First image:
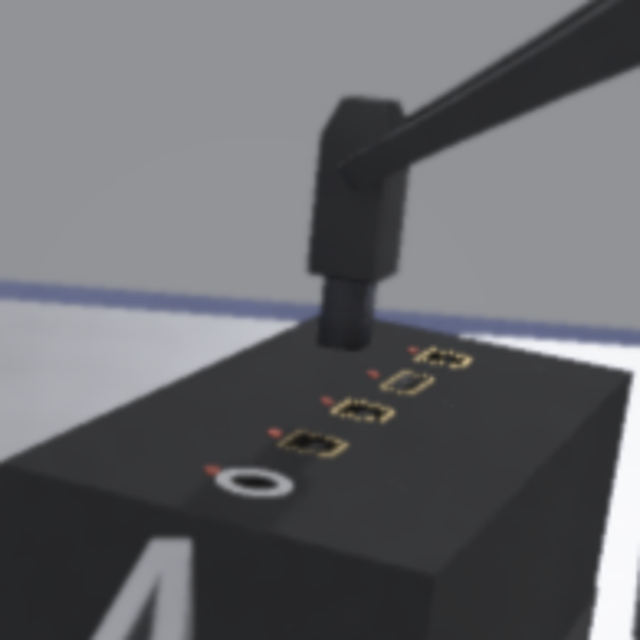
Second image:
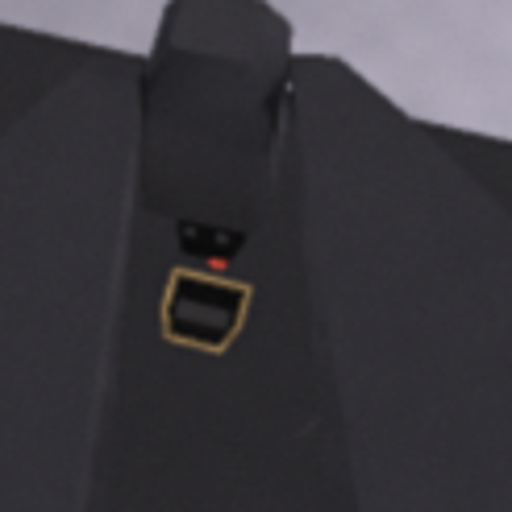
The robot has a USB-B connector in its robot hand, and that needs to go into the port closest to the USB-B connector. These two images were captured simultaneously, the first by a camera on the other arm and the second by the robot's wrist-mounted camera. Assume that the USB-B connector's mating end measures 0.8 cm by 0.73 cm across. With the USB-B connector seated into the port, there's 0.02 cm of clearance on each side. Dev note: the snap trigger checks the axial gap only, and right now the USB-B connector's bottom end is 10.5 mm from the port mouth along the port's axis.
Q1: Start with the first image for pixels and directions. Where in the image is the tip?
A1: (344, 345)
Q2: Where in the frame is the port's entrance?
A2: (364, 411)
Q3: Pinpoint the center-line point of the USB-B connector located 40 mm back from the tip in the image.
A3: (370, 102)
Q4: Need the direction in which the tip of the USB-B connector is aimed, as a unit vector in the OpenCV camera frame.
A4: [-0.09, 0.96, 0.25]
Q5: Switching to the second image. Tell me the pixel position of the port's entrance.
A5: (203, 311)
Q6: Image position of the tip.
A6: (212, 231)
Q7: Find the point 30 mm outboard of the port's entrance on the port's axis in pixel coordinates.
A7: (201, 181)
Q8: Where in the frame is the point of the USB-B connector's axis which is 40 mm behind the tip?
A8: (218, 26)
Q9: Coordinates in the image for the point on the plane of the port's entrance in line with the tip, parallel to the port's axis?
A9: (212, 274)
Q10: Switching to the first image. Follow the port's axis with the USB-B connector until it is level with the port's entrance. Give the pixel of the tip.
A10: (337, 405)
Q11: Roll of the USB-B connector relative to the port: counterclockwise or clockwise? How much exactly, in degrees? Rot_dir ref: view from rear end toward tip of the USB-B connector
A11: Counterclockwise, 3°
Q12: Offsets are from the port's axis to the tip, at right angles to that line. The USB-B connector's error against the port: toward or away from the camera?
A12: Away
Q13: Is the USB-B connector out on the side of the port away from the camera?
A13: Yes
